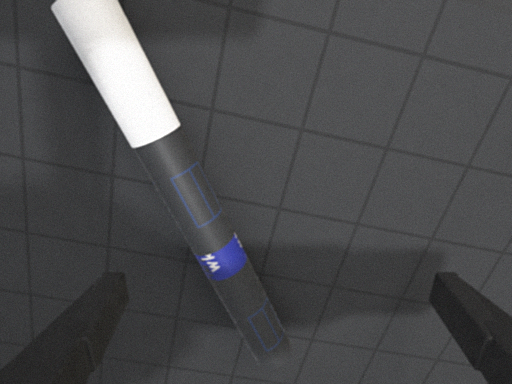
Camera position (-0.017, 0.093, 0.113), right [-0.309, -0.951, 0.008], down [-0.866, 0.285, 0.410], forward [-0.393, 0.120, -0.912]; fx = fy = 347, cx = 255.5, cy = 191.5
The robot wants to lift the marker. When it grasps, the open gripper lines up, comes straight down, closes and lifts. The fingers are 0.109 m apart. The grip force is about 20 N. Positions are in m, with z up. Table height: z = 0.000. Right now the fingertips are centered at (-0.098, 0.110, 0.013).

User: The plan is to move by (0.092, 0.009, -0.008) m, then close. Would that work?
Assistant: Yes

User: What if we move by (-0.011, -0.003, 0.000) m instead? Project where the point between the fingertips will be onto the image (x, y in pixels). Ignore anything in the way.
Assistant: (295, 307)

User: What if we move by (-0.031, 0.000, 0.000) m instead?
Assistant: (302, 345)

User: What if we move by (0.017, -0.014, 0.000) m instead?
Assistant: (304, 238)
